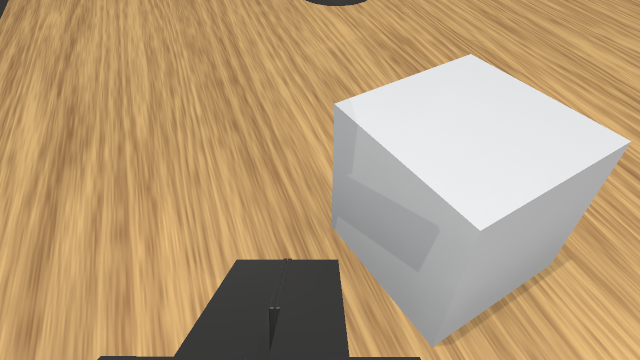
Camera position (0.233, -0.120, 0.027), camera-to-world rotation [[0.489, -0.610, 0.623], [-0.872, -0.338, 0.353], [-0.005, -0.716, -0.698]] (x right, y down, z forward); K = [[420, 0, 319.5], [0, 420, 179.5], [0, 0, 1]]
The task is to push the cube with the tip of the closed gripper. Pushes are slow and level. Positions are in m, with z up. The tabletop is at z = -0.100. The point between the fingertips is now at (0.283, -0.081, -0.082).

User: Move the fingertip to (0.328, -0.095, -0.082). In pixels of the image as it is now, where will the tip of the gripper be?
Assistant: (393, 212)

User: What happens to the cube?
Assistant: It slides, and turns clockwise by about 15° (seen from above).
